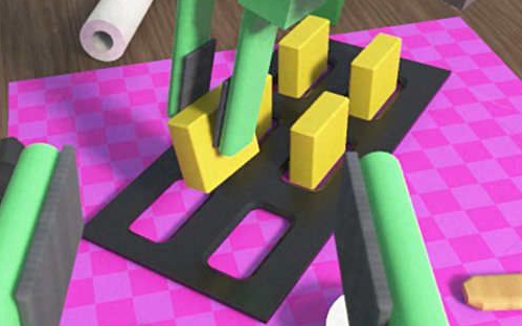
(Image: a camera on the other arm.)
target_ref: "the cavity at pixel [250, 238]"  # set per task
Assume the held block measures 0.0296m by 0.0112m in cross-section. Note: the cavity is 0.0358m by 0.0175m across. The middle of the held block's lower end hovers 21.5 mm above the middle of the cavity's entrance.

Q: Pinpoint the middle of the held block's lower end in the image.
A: (223, 169)
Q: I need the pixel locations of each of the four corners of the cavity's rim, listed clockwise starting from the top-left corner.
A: (254, 201), (295, 217), (245, 279), (202, 260)
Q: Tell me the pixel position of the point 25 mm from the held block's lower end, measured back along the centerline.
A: (207, 109)
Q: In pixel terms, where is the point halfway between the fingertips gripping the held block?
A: (209, 126)
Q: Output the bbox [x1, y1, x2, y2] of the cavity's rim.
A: [202, 201, 295, 279]
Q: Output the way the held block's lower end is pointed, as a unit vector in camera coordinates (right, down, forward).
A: [0.23, 0.83, 0.51]
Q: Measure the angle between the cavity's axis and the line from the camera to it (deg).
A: 45.4°
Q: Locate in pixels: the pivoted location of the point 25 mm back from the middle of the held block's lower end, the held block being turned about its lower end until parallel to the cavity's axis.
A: (220, 112)
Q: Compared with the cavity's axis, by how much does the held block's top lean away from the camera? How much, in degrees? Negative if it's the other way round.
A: +7.8
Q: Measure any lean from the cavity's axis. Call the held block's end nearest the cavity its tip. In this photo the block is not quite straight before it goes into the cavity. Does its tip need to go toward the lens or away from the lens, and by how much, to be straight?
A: Away from the lens, 7.8°
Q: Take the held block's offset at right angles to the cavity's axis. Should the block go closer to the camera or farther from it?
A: Closer
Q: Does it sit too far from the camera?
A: Yes.
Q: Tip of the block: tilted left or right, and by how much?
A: Right by 10.4°
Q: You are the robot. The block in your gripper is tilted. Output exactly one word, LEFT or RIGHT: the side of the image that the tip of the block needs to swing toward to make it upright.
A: LEFT
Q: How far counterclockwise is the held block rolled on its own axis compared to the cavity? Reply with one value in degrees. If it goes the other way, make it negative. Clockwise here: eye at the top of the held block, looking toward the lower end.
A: -7.3
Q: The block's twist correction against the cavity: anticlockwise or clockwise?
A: The twist correction is anticlockwise.
